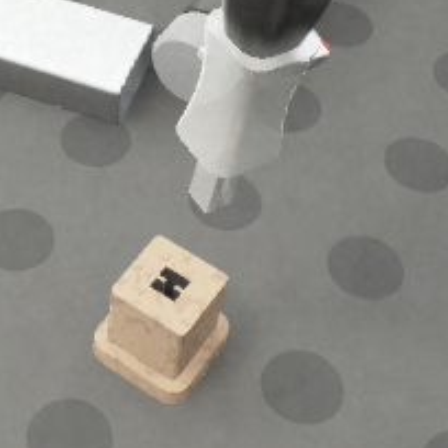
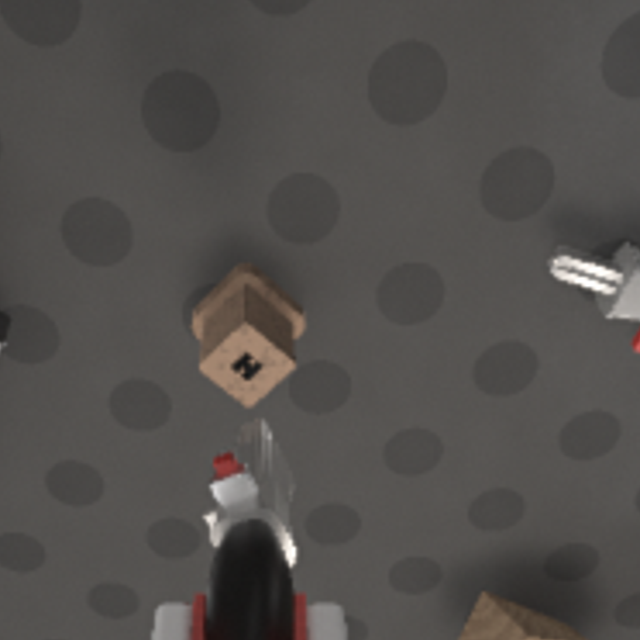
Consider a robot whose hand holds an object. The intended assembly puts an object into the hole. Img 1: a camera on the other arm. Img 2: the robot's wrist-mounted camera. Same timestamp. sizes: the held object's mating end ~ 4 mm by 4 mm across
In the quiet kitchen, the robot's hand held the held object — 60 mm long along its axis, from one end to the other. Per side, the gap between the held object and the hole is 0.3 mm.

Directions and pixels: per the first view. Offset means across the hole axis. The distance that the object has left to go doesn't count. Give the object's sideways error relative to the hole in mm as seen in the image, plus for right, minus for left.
+3 mm

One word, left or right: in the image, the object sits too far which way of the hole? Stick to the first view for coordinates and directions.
right

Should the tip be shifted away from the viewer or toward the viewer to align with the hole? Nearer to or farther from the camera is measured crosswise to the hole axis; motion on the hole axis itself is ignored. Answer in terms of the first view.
away

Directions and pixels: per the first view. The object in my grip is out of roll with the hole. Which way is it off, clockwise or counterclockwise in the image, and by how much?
Clockwise, by 23°.

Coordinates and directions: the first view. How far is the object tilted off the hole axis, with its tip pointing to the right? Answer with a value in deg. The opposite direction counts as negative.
-5

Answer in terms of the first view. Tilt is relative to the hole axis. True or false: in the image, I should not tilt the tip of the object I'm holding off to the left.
True

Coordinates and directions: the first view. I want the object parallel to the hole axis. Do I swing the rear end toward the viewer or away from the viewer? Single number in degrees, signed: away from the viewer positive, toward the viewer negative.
-2

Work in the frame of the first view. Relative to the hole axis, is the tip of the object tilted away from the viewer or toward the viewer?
toward

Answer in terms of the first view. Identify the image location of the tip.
(208, 201)

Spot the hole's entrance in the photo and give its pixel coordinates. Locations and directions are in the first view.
(170, 283)

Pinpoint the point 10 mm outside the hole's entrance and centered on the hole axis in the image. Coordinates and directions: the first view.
(176, 244)

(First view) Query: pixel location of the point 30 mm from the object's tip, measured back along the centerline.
(262, 36)

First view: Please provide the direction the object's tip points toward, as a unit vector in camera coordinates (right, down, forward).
[-0.12, 0.64, 0.76]

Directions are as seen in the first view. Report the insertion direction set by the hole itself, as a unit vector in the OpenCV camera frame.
[-0.04, 0.63, 0.77]

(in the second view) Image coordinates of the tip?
(256, 429)

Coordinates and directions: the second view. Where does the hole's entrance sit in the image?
(247, 366)

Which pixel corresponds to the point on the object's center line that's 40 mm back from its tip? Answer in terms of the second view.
(252, 586)

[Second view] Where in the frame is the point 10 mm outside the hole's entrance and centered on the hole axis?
(246, 399)

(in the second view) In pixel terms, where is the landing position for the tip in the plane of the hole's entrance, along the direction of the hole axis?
(257, 353)

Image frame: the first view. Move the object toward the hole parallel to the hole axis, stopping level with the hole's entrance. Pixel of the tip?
(190, 293)
